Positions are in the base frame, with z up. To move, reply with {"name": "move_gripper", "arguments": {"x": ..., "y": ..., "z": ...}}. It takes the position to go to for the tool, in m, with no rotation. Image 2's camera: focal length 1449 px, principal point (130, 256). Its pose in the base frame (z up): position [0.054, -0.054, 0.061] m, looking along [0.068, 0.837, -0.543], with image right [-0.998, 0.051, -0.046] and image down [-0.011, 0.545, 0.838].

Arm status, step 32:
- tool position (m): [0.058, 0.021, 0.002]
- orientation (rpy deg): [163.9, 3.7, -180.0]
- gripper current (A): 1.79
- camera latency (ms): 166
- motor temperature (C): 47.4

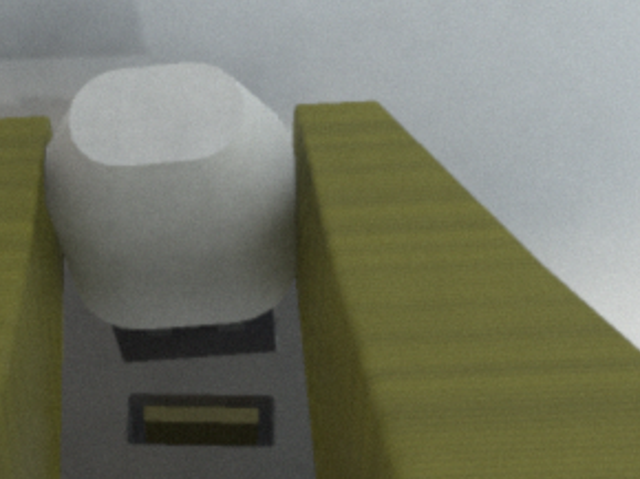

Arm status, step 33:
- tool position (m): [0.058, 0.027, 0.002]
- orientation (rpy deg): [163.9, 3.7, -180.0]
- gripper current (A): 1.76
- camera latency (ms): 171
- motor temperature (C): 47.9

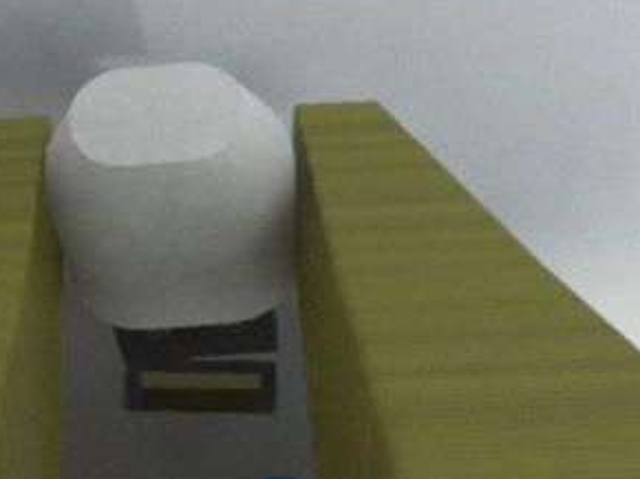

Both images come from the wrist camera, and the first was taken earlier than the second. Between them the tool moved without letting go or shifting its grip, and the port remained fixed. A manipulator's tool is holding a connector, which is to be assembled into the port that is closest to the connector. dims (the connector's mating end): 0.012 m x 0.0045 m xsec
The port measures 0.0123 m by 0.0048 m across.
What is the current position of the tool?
[0.058, 0.027, 0.002]
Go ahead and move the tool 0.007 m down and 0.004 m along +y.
{"name": "move_gripper", "arguments": {"x": 0.058, "y": 0.031, "z": -0.005}}
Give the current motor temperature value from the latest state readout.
47.9 C
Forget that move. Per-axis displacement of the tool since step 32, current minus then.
[0.000, 0.006, 0.000]
